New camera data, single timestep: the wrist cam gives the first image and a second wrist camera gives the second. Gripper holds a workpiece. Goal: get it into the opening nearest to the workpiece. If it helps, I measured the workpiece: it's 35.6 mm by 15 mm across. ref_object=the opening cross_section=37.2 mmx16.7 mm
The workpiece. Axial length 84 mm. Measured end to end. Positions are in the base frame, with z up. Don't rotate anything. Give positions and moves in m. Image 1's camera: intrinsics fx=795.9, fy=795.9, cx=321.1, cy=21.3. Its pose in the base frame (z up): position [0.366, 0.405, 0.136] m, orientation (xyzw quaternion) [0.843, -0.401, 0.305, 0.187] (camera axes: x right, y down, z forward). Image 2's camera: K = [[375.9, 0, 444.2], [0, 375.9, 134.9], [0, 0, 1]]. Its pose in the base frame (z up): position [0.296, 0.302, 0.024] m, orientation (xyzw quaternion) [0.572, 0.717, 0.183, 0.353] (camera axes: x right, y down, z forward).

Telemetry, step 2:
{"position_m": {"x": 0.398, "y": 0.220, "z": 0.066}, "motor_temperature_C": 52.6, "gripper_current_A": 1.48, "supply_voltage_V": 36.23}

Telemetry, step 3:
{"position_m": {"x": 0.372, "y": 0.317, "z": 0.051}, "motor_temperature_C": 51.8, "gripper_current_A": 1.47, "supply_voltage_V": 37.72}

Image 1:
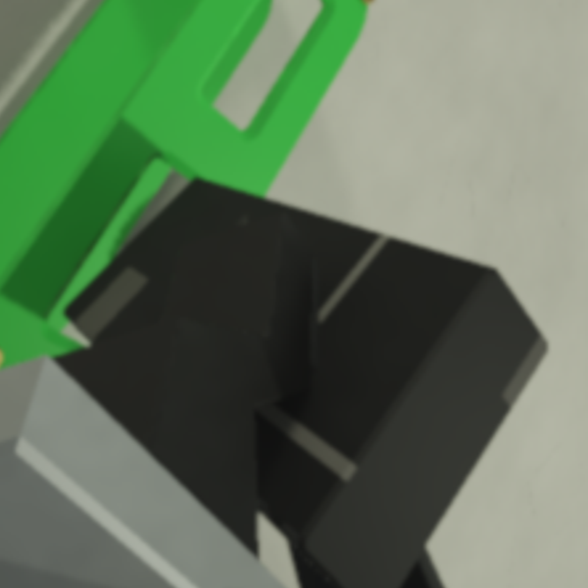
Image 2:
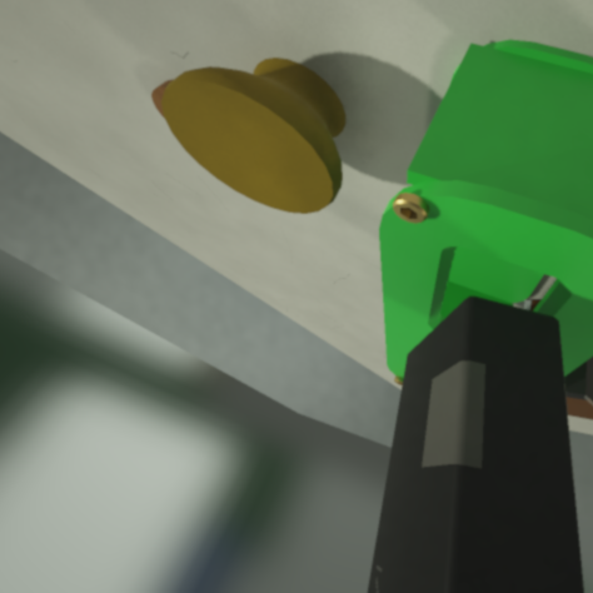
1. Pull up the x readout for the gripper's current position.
0.372 m
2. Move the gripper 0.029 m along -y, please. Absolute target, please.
{"x": 0.372, "y": 0.288, "z": 0.051}
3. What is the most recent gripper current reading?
1.47 A
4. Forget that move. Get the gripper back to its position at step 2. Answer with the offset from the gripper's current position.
{"x": 0.026, "y": -0.097, "z": 0.015}
